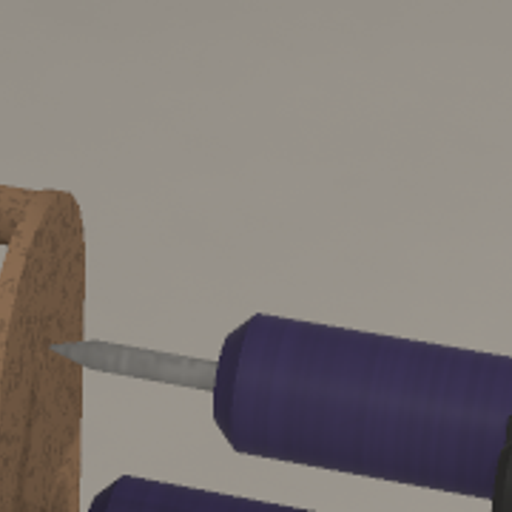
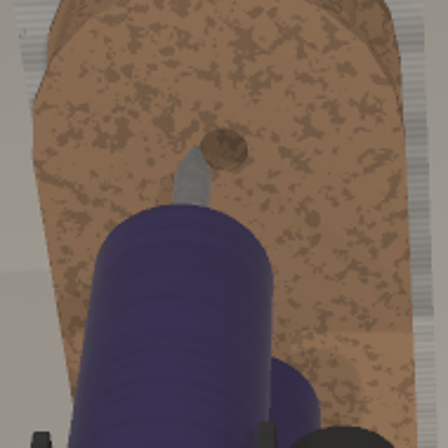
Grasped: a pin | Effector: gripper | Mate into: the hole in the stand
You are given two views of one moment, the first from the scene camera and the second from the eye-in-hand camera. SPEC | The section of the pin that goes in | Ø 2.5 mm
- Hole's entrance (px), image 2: [223, 149]

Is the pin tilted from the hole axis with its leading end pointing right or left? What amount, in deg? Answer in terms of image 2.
0°
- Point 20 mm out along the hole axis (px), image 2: [212, 312]
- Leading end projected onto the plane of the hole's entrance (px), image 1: [38, 344]
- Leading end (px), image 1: [50, 347]
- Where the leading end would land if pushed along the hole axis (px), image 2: [196, 139]
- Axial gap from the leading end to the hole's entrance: 1.0 mm
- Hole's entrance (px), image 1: [44, 342]
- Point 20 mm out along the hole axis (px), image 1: [281, 385]

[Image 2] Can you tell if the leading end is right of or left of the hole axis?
Left
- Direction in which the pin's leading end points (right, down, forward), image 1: [-0.94, -0.12, 0.32]

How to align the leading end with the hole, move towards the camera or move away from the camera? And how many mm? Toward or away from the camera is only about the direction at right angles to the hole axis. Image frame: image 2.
0.6 mm away

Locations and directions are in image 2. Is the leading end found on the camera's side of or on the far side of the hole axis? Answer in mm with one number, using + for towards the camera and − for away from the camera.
+0.6

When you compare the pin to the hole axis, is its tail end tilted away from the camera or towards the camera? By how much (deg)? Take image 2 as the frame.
0°
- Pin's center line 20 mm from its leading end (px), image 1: [289, 390]
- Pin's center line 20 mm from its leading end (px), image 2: [180, 311]
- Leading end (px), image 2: [195, 147]

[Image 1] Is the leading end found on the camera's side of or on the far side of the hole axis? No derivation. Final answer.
Camera's side

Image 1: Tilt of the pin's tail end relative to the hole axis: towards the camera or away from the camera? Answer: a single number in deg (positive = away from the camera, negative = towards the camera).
0
